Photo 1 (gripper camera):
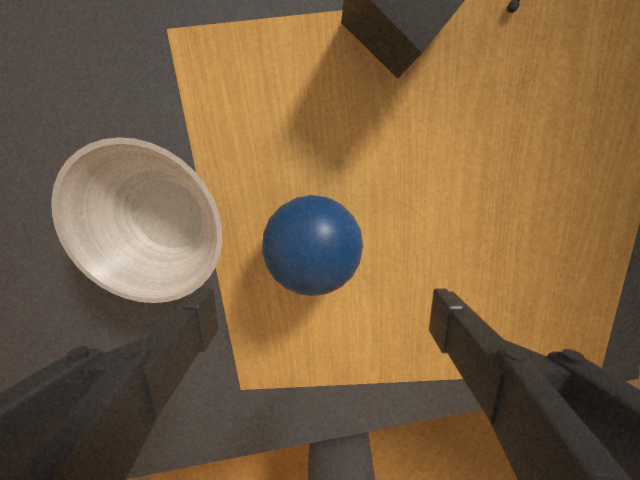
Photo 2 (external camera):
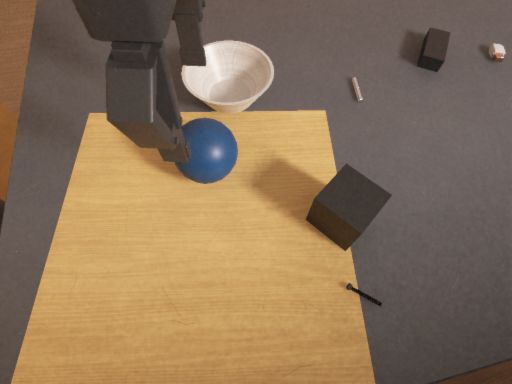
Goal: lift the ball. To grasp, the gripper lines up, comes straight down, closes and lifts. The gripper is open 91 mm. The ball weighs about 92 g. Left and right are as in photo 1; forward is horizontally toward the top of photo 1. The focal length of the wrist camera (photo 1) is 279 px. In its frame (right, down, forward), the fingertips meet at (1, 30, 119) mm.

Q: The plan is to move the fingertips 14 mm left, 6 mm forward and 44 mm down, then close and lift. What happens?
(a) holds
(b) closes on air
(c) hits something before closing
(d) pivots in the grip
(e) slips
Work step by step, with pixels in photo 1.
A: Open fingertips: (219, 259) and (378, 259)
Their height above the table: 62 mm
Way in: clear.
The fingers overlap it by 5 mm from their tips.
They meet a corner or a slope.
That's too steep for friction to hold.
Answer: e
